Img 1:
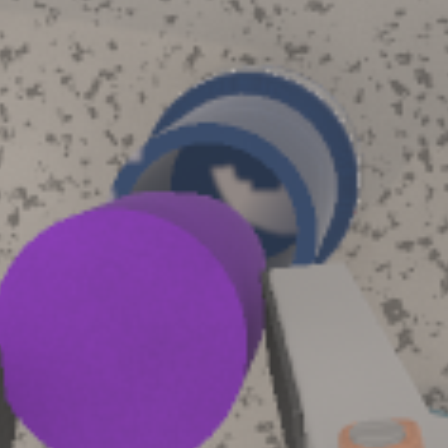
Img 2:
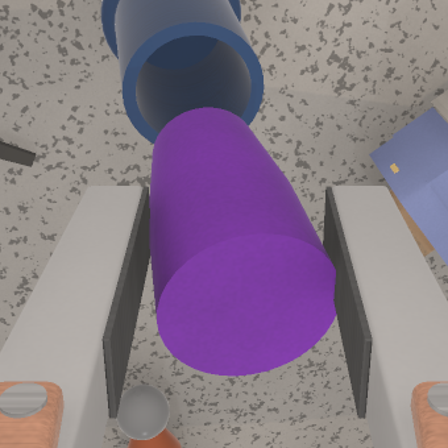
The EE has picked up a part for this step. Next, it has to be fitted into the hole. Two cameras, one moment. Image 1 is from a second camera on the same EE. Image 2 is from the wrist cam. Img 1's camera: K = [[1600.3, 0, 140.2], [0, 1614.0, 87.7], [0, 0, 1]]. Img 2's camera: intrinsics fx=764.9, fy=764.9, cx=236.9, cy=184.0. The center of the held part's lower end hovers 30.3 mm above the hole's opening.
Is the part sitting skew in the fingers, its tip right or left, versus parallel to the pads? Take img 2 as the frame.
Left
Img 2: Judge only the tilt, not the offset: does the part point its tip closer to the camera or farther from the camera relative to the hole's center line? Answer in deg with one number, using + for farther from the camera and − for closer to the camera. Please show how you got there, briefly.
If it were straight, the part would be seen about 30° from end-on
It's seen about 32° from end-on
Its tail end leans 32 - 30 = 2° farther from the camera, so its tip points closer to the camera
Final answer: -2
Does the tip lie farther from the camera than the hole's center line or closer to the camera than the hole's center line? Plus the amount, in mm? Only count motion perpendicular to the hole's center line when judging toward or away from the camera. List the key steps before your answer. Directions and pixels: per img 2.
Img 2: tip at [204, 154], hole at [194, 90]
Img 1: tip at [189, 270], hole at [209, 231]
Let g be the gap along the axis, d the offset away from img 2's camera, and s the offset to the right in img 2
s ≈ -1.6 mm
In img 2 it looks 12.4 mm out along the axis: 0.42 g + 0.91 d + 0.01 s = 12.4
In img 1 it looks 5.7 mm out along the axis: 0.22 g - 0.53 d + 0.82 s = 5.7
Solving: g = 30.7 mm, d = -0.5 mm
Final answer: 0.5 mm closer
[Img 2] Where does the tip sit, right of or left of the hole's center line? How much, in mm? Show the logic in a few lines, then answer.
Tip at [204, 154], hole at [194, 90]
Gap along the axis ≈ 30.3 mm
Pushed straight in, it lands at [186, 91]
Its miss has a component of 7.0 px left
Scale that way ≈ 4.34 px/mm
Offset = 7.0 / 4.34 = 1.6 mm
Final answer: 1.6 mm left
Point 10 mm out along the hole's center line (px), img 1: [199, 243]
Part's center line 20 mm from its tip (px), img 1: [161, 297]
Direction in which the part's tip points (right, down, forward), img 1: [0.20, -0.05, 0.98]
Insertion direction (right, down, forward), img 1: [0.18, -0.09, 0.98]
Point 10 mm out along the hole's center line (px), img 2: [199, 109]
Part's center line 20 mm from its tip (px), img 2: [221, 212]
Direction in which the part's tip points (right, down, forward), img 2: [-0.19, -0.54, 0.82]
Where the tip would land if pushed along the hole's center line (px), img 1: [220, 231]
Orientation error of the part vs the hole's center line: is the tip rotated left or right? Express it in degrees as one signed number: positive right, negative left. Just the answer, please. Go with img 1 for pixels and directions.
1
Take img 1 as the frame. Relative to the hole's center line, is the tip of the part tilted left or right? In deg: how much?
1° right
